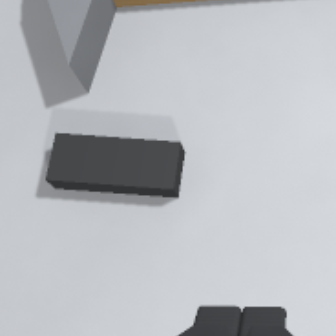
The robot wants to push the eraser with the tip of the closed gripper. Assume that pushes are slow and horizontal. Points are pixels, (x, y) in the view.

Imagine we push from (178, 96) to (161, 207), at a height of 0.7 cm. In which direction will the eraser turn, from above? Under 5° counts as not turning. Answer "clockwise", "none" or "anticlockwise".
clockwise

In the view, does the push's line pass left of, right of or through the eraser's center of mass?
Right of it

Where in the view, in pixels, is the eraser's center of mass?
(117, 165)

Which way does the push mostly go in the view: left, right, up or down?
down
